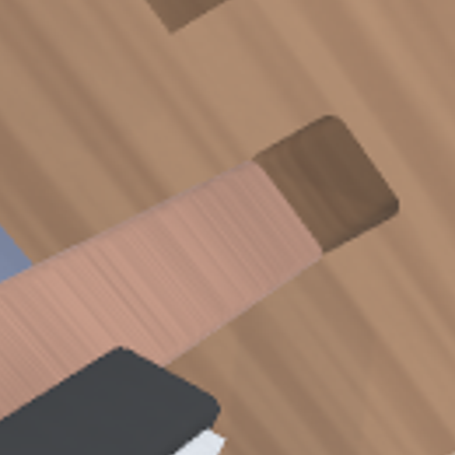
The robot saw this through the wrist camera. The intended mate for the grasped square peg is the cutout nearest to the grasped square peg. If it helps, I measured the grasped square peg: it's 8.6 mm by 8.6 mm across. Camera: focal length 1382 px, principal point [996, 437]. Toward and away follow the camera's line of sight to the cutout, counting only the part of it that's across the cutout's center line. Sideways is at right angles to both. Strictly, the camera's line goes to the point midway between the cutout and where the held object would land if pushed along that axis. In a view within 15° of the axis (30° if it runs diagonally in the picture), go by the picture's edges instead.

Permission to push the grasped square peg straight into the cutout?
Yes. It's lined up and straight, so guide it straight in.

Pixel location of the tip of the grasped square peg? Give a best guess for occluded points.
[247, 230]

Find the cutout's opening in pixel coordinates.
[325, 185]

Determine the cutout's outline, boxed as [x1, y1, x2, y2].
[244, 109, 406, 258]

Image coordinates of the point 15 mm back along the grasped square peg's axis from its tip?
[136, 296]

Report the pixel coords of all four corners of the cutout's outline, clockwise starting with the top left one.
[244, 161], [334, 109], [406, 210], [316, 258]

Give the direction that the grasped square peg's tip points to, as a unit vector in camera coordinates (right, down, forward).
[0.01, -0.43, 0.90]

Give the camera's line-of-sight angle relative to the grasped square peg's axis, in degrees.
33

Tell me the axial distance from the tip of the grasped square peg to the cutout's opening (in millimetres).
12.8

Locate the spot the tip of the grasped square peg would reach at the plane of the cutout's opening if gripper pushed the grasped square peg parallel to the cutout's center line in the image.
[323, 187]

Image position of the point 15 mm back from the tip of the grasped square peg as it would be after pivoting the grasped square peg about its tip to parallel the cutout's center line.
[136, 295]
